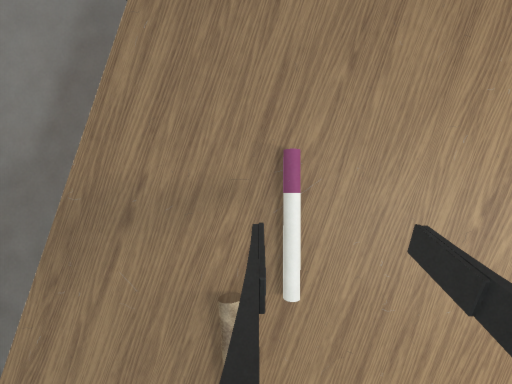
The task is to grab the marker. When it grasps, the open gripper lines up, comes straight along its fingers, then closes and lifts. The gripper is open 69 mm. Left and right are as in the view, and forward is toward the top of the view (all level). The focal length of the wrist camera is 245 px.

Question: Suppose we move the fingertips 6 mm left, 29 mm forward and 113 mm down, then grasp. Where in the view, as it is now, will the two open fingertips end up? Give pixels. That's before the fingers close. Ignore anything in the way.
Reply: (254, 180) and (328, 181)

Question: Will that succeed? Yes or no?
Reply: Yes
